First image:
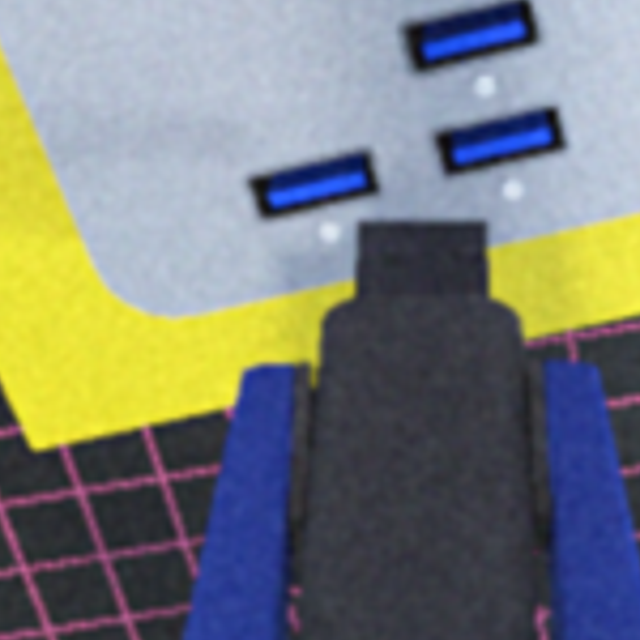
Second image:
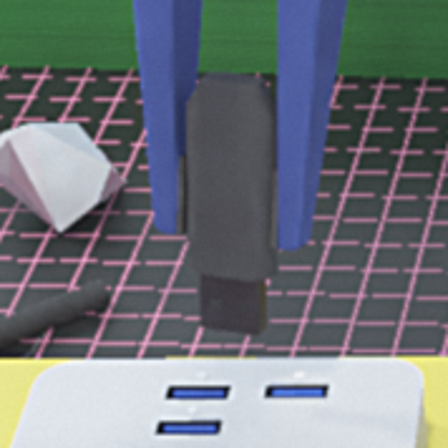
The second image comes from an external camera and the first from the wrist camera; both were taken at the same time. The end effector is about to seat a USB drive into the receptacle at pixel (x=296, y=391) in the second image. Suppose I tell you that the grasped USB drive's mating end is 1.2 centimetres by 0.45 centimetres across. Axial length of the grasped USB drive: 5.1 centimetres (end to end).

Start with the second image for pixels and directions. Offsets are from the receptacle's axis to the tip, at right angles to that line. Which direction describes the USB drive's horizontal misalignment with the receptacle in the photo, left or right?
Left
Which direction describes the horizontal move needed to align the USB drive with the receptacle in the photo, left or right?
Right
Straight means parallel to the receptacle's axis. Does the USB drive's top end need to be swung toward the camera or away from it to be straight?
The top end needs to be swung toward the camera.
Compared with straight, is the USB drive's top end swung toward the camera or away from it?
The top end is swung away from the camera.
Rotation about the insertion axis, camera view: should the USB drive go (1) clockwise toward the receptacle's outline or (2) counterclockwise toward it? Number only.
2
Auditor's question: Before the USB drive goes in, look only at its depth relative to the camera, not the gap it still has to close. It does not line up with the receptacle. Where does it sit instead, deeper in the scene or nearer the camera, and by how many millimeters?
Deeper in the scene, 2.6 mm
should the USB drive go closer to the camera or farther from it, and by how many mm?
closer to the camera, 2.6 mm
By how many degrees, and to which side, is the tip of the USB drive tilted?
6° to the left
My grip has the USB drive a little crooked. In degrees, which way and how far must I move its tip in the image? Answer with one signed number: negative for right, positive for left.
-6°
